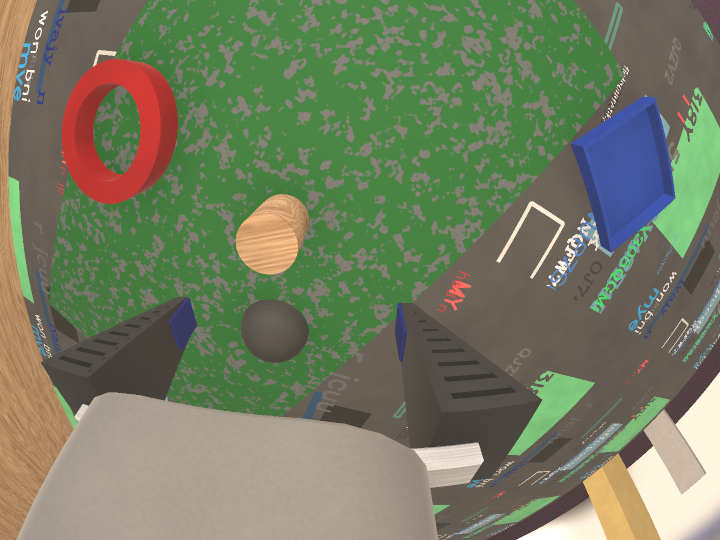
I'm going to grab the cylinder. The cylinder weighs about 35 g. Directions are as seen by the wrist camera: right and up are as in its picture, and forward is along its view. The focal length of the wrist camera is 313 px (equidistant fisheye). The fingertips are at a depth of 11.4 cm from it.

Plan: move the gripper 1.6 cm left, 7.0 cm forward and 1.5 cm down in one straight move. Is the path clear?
Yes.

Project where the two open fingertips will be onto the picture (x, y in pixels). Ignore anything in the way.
(228, 320) and (356, 324)
